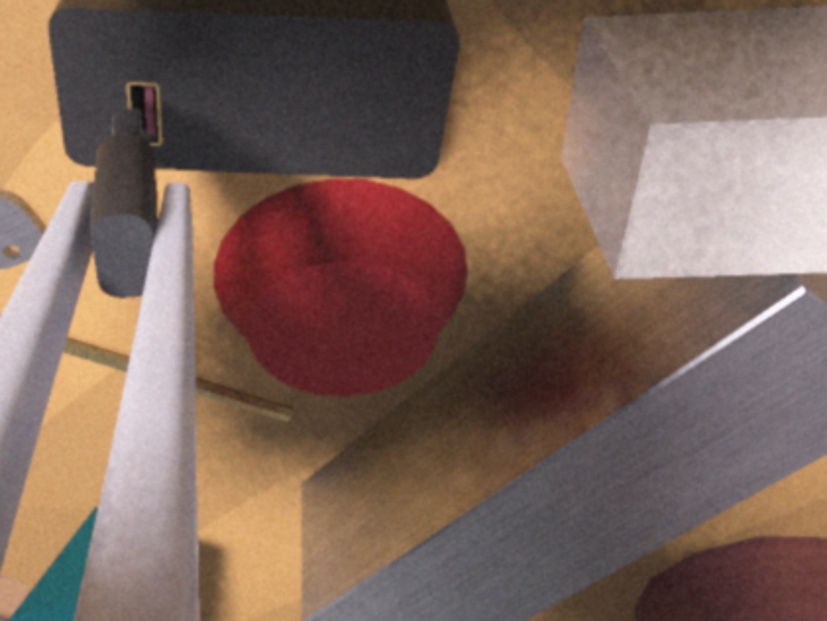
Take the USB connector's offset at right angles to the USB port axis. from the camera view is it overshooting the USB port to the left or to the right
to the left
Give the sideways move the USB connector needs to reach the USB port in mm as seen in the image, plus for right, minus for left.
+1.3 mm
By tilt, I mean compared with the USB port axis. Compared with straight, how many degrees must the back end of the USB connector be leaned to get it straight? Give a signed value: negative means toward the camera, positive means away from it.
+6.3°
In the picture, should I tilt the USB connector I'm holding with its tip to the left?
No
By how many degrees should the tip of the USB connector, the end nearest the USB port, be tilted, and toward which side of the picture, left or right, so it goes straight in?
6.2° to the right
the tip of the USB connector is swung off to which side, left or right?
left
